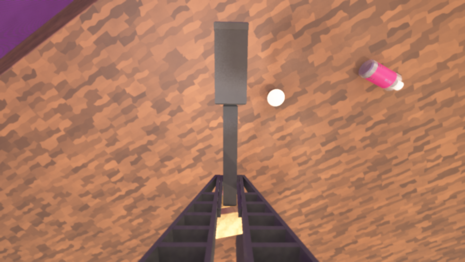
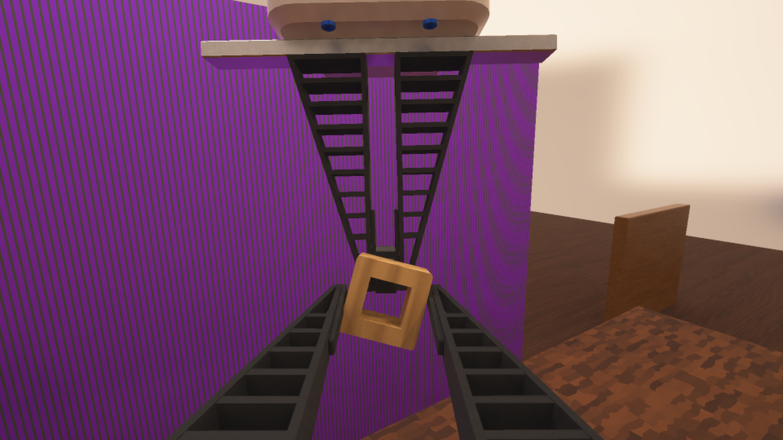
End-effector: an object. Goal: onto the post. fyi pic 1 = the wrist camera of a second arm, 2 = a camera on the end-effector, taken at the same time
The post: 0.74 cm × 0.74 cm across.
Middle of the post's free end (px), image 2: x=386, y=283

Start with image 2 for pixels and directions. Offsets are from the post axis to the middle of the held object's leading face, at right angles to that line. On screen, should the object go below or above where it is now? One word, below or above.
above

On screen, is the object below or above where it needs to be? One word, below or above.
below
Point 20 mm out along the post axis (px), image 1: x=229, y=234
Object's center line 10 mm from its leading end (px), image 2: x=385, y=300
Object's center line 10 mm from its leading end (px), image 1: x=229, y=215
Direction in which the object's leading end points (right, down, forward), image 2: [-0.01, 0.01, 1.00]
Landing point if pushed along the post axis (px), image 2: x=385, y=294

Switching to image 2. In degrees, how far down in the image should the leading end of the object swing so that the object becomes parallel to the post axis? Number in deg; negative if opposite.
0
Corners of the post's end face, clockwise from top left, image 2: x=378, y=276, x=393, y=276, x=393, y=290, x=378, y=290
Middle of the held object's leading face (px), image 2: x=385, y=294
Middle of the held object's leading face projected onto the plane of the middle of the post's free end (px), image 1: x=229, y=200
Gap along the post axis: 0.1 mm

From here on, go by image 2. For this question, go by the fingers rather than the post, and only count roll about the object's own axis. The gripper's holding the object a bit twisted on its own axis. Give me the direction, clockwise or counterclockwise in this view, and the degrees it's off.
Clockwise, 14°
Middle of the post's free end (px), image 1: x=229, y=203
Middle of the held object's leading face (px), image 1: x=229, y=200
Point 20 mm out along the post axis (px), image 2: x=385, y=294

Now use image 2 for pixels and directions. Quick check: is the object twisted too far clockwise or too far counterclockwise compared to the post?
clockwise
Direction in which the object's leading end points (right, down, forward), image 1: [0.01, -0.98, -0.20]

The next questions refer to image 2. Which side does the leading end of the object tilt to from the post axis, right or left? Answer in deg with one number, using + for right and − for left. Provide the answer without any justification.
0
